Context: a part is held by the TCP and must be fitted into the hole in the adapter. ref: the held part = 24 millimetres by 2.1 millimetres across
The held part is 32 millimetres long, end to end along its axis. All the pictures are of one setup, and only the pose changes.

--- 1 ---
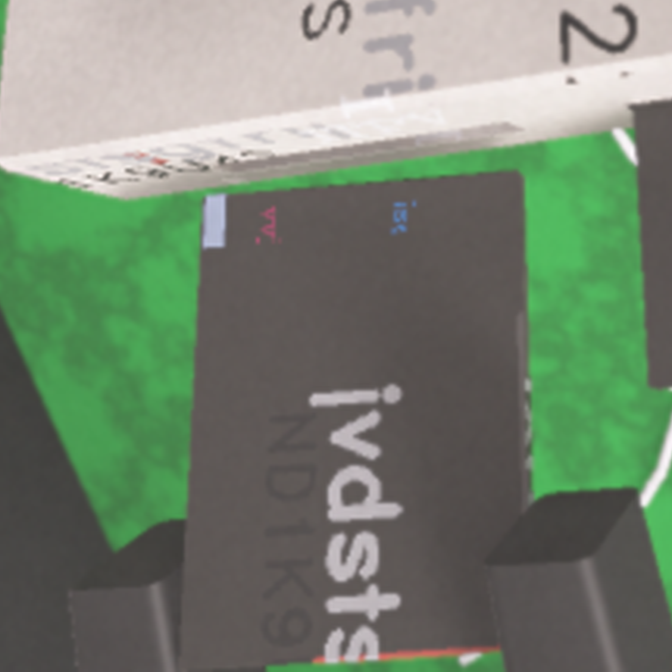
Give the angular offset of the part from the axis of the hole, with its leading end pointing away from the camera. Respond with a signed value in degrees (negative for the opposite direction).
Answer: 0
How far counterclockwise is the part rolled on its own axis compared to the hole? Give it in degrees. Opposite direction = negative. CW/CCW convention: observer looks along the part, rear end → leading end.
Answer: -13
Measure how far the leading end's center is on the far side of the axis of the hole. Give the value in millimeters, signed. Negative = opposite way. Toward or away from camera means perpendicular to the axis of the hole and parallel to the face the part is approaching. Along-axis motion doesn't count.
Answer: -0.1
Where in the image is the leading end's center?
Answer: [363, 184]
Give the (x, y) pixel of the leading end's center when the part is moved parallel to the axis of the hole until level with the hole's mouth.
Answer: [364, 148]

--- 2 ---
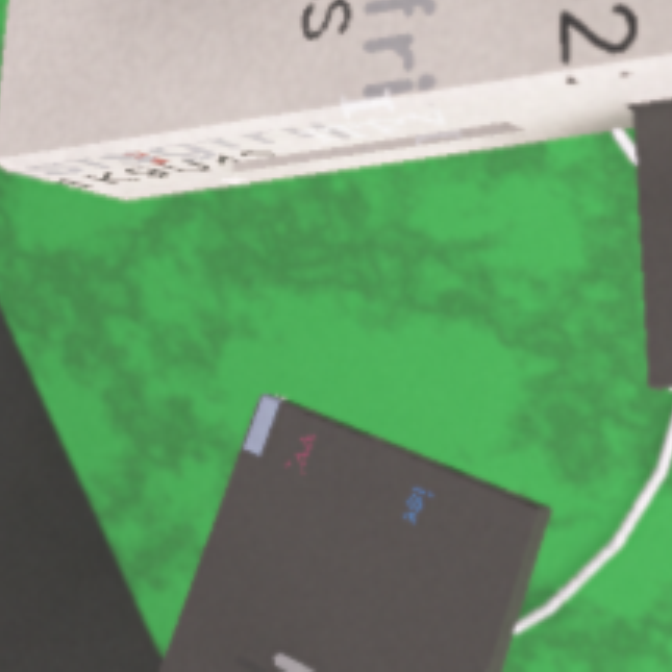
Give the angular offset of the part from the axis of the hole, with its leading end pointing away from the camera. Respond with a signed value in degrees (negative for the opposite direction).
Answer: -11
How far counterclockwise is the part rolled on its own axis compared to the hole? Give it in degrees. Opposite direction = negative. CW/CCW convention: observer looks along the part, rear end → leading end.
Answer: 3
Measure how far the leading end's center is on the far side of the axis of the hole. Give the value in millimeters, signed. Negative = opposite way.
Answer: -1.8
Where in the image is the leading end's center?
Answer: [400, 447]
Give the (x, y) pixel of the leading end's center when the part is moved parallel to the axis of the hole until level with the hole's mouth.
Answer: [401, 142]

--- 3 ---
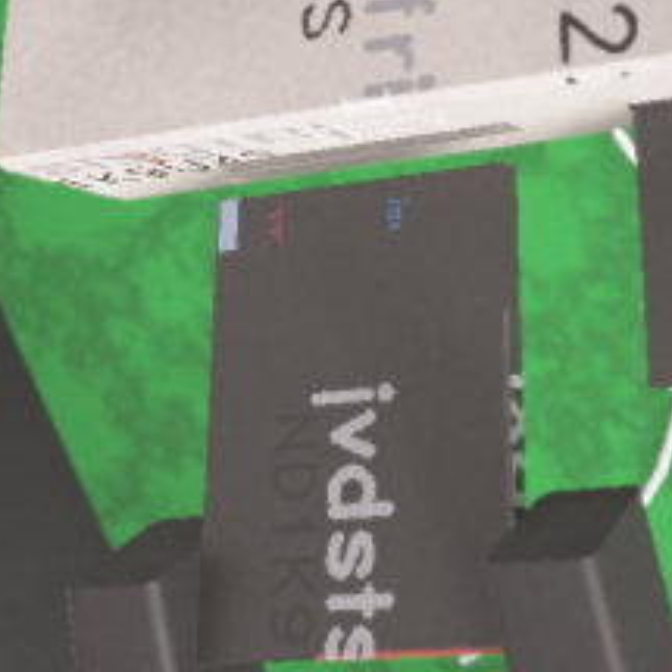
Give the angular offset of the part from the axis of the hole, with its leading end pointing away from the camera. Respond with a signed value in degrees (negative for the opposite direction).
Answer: 0
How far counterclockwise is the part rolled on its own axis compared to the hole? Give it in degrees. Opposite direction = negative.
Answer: 0
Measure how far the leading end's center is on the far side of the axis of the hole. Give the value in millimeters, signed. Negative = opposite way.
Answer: 0.0
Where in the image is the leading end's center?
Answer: [364, 183]
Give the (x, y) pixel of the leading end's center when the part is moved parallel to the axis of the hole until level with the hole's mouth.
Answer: [364, 148]

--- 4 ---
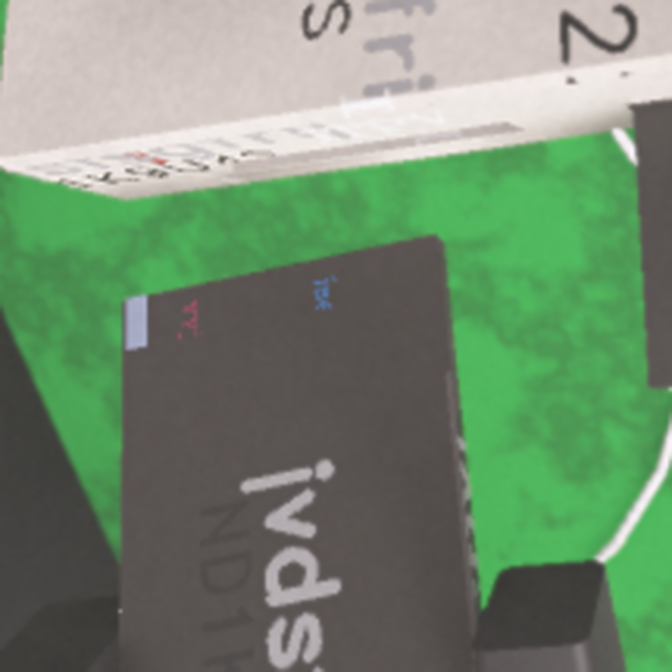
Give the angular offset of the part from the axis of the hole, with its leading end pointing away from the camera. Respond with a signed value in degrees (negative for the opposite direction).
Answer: 10
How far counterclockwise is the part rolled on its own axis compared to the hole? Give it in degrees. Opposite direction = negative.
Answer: -13
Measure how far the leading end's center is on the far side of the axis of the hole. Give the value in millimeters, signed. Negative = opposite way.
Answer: 3.8
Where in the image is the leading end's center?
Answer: [284, 269]
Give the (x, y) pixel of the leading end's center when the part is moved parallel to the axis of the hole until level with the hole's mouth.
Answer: [287, 160]
